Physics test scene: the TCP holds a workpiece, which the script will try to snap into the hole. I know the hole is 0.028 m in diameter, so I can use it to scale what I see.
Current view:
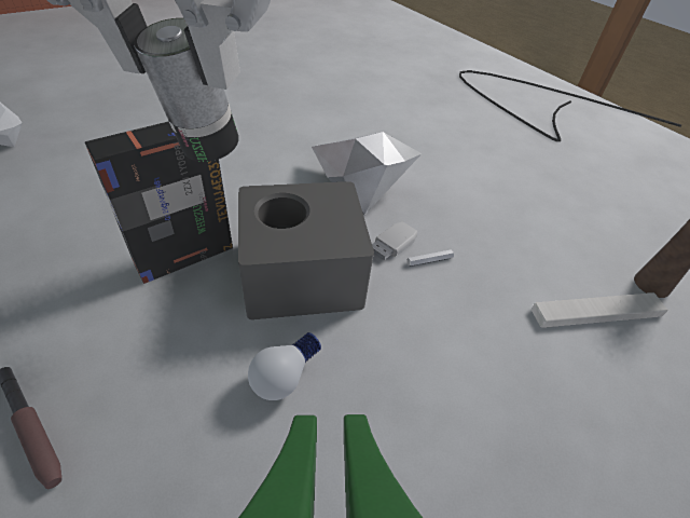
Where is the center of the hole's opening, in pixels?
[282, 209]
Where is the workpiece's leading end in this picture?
[210, 142]
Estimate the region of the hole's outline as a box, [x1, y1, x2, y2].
[257, 194, 306, 226]
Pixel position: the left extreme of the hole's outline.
[257, 212]
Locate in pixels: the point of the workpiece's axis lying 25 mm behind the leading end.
[192, 95]
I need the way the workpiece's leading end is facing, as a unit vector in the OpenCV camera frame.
[0.05, 0.57, 0.82]
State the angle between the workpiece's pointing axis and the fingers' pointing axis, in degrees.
0
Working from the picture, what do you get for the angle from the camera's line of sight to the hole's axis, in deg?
50
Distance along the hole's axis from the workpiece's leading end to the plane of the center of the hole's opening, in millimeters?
53.7 mm
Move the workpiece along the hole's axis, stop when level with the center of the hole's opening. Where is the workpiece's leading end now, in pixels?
[225, 229]
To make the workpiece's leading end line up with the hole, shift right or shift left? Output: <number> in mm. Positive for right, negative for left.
32.1
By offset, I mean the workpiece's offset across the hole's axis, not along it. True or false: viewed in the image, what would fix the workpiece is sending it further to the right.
True
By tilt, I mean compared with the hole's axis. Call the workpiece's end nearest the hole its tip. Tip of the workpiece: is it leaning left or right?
Right.
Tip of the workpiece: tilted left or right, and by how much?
Right by 8°
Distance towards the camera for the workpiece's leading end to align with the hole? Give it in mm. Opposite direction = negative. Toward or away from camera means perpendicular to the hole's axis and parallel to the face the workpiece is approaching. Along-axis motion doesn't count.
-12.1
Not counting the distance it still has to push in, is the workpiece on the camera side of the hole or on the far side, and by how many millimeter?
On the camera side, 12.1 mm.
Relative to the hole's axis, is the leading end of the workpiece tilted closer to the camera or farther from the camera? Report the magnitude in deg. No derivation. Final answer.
8° farther
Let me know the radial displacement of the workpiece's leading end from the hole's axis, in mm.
34.3
